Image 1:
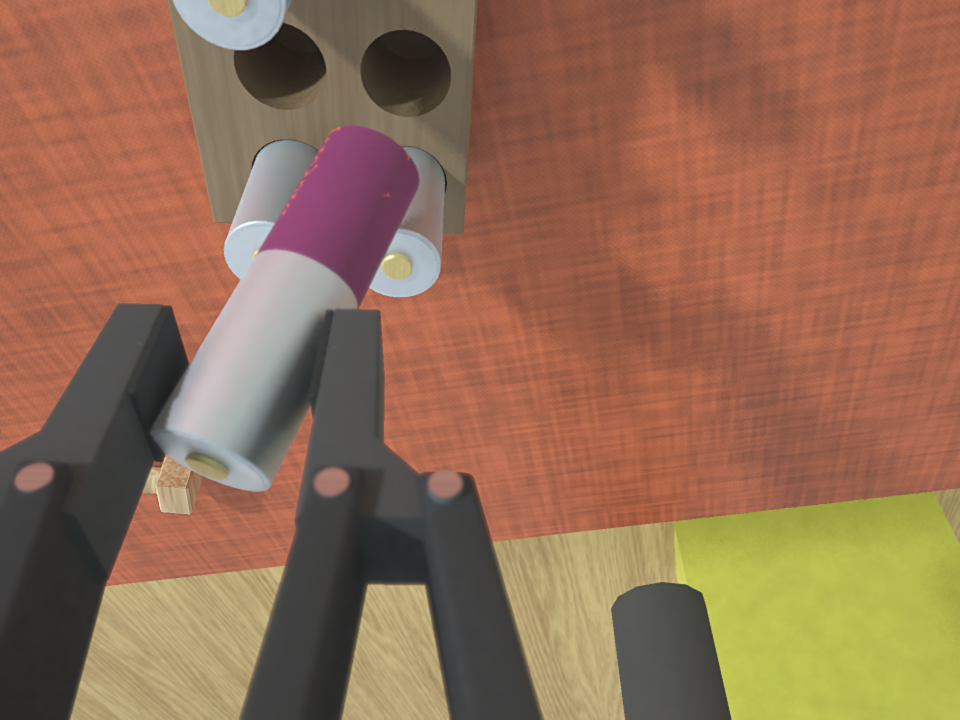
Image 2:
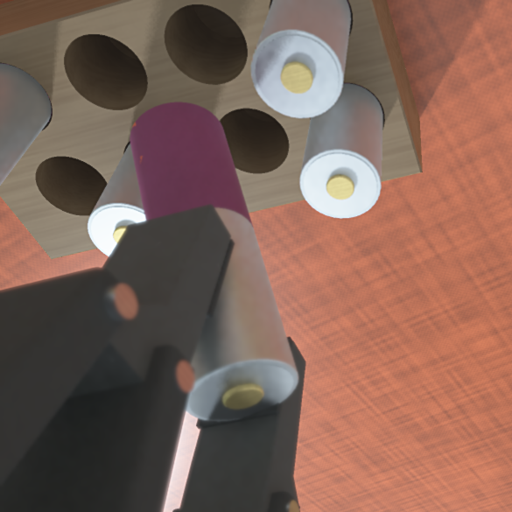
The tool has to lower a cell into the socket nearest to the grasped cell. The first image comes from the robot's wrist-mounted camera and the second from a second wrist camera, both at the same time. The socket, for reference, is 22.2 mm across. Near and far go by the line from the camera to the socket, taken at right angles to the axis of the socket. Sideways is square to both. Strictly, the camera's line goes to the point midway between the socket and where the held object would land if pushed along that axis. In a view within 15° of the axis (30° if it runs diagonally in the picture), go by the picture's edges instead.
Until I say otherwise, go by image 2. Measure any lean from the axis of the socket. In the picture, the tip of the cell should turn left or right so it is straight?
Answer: right
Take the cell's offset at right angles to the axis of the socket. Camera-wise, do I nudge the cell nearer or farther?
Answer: nearer
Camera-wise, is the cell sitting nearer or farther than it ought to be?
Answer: farther
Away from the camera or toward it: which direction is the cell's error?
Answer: Away from the camera.
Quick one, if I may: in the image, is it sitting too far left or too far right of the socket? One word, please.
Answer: right
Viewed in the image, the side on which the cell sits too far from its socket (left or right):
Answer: Right
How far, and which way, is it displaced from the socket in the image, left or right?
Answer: 3.1 mm right
